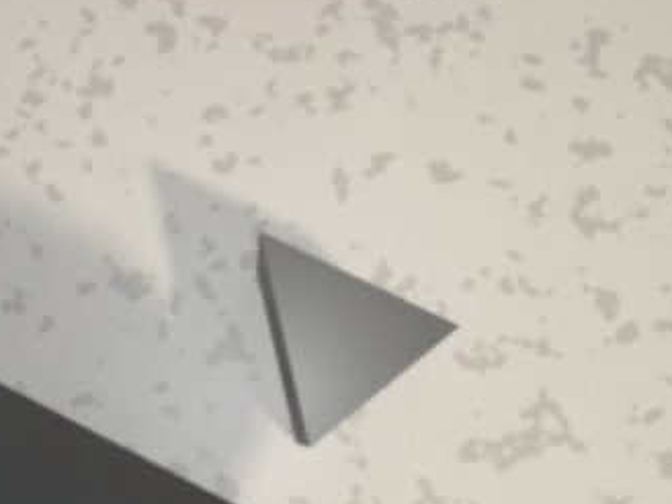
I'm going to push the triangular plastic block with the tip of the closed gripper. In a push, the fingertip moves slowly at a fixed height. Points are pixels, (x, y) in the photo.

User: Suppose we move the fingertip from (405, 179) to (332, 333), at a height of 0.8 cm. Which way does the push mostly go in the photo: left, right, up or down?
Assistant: down

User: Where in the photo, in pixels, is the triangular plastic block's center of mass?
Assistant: (331, 343)

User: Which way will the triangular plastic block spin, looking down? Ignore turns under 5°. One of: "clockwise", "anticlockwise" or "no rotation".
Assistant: no rotation
